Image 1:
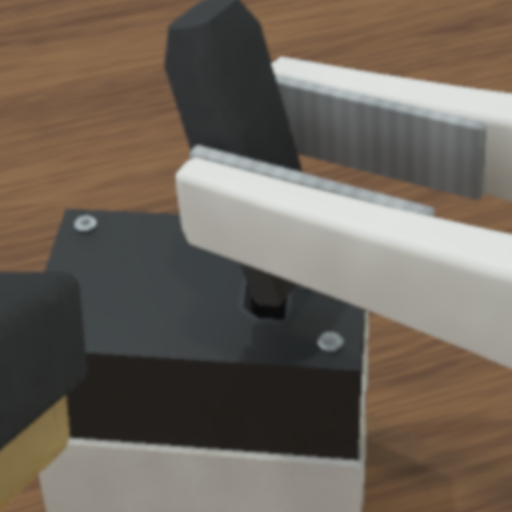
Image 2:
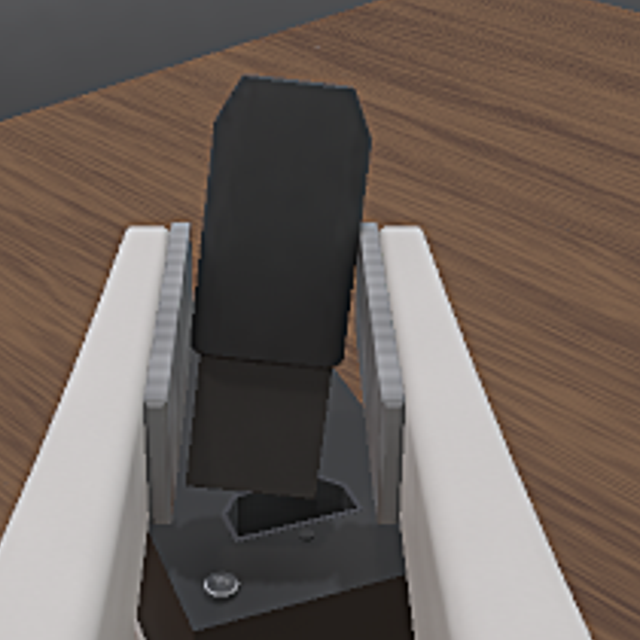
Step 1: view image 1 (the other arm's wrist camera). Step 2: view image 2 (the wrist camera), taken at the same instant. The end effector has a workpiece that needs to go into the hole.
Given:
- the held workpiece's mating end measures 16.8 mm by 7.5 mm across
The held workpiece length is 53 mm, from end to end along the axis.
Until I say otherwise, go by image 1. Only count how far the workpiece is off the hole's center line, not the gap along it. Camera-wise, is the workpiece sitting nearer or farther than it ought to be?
nearer
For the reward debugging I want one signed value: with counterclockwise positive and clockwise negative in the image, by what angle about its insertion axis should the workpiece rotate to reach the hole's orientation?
21°
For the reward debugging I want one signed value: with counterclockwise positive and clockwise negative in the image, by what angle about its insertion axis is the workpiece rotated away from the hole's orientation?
-21°
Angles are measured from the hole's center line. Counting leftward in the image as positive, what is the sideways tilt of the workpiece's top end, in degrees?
13°
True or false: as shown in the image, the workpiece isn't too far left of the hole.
True
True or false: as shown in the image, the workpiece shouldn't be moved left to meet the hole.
False
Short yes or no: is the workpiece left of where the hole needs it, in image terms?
No
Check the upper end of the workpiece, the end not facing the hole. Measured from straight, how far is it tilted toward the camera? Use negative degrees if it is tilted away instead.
-14°
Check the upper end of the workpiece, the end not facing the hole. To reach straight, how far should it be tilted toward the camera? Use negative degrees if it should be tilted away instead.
14°
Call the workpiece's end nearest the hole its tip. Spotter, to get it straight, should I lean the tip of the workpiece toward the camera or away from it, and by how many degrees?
Away from the camera, 14°
